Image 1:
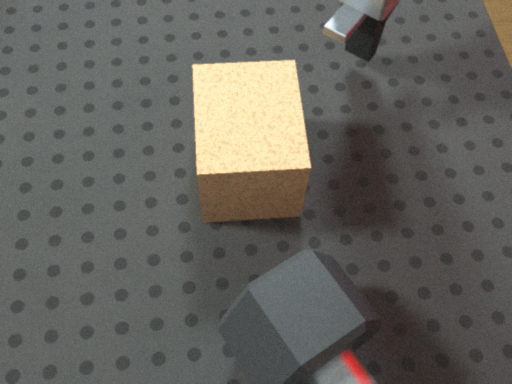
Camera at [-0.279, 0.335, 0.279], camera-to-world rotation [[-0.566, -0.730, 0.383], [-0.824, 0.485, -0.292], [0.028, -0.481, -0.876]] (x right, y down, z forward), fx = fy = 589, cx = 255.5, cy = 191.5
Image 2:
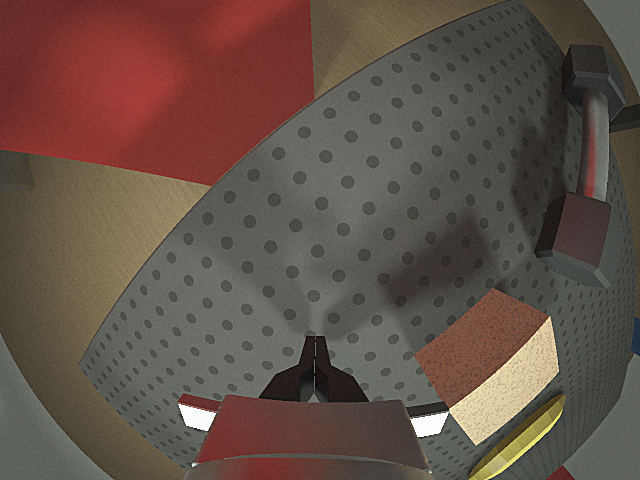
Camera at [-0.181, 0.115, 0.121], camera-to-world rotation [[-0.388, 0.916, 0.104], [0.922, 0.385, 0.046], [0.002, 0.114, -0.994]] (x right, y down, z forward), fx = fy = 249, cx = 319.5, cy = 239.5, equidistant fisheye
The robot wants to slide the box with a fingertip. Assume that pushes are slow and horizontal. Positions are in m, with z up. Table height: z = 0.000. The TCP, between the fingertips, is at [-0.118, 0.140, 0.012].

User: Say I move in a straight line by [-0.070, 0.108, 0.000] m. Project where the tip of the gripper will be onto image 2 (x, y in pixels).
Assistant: [524, 292]

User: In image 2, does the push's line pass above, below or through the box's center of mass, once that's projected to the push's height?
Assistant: Above it

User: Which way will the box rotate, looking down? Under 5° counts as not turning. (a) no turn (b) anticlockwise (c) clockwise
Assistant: c
